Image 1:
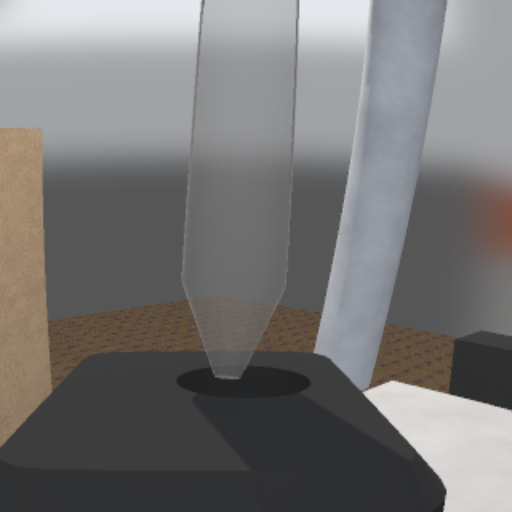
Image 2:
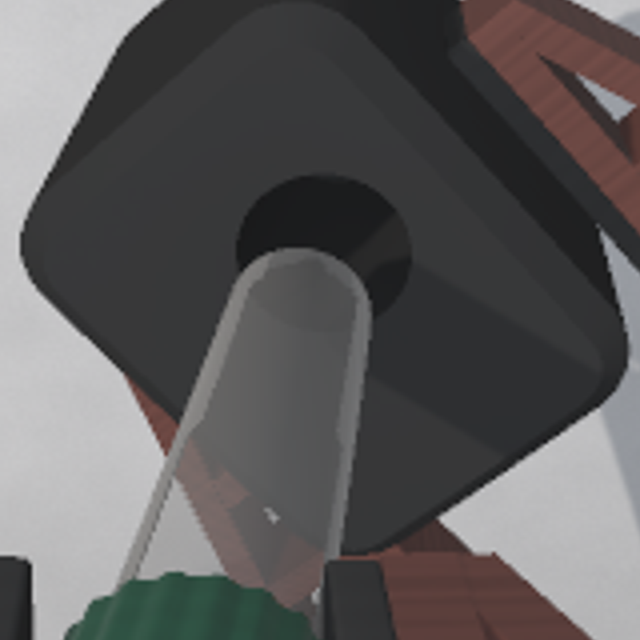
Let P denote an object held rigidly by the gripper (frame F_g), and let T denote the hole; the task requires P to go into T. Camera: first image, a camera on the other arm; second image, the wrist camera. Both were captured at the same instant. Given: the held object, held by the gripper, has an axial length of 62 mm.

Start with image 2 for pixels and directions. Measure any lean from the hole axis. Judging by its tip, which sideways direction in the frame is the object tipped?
Right
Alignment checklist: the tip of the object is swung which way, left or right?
right
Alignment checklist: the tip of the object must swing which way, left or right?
left
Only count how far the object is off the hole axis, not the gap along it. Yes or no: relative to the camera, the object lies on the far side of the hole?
Yes
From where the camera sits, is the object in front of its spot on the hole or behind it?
behind
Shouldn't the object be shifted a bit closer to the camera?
Yes
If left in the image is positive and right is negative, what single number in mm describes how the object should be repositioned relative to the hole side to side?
-0.8 mm
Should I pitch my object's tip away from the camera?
No.
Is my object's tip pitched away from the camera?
Yes.
